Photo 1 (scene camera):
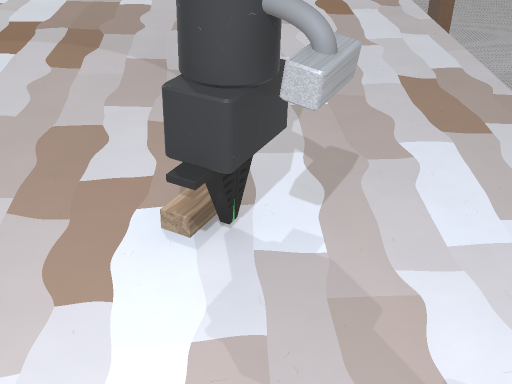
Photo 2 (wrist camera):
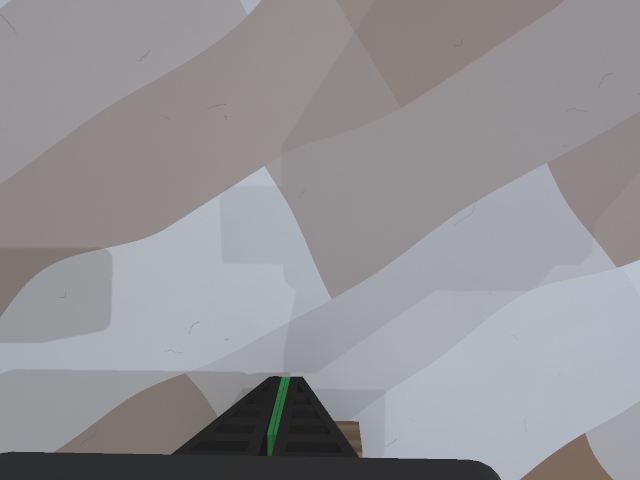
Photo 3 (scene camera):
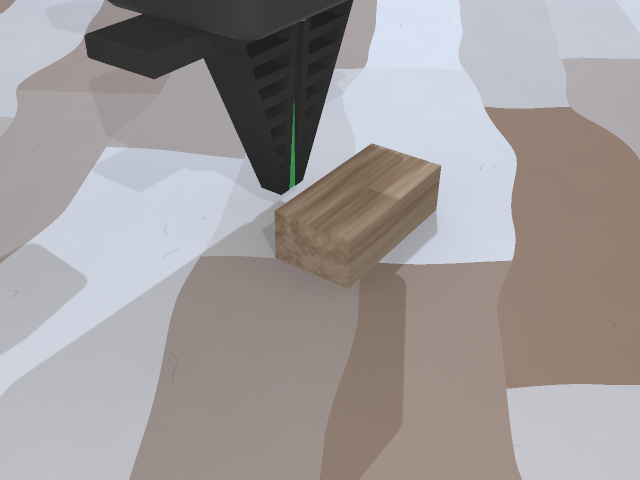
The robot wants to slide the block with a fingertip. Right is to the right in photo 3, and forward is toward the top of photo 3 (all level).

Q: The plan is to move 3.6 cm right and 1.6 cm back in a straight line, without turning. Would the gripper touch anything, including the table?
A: Yes
